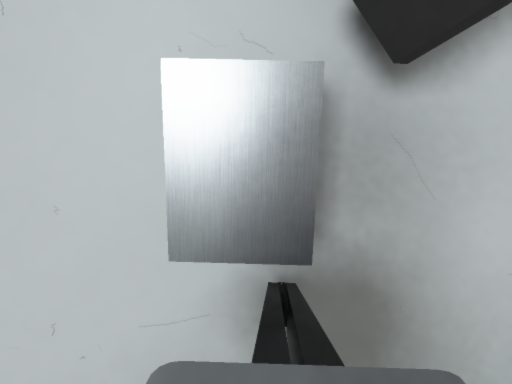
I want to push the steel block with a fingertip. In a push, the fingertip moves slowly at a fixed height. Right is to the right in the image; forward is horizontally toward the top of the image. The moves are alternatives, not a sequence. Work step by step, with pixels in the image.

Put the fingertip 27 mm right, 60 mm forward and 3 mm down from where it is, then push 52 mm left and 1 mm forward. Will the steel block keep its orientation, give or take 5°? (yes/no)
Center of mass: [244, 161]
Path: [348, 160] to [225, 158]
The line of the push goes through the center of mass.
That leaves almost no lever to turn it.
Answer: yes

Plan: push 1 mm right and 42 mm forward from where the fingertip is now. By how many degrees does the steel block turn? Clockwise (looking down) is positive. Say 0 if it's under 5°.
Center of mass: [244, 161]
Path: [281, 293] to [284, 202]
Looking along the push, its line passes 17 mm right of the center of mass.
Pushing on the right turns it counterclockwise.
Answer: -11

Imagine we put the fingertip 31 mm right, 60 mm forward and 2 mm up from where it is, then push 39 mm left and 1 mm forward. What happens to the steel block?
Center of mass: [244, 161]
Path: [360, 160] to [264, 158]
Looking along the push, its line passes 1 mm right of the center of mass.
That leaves almost no lever to turn it.
Answer: It slides along with almost no turn.

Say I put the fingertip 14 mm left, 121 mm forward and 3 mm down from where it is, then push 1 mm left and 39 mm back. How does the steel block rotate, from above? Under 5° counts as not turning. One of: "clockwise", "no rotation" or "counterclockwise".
Center of mass: [244, 161]
Path: [248, 0] to [246, 107]
The line of the push goes through the center of mass.
That leaves almost no lever to turn it.
Answer: no rotation
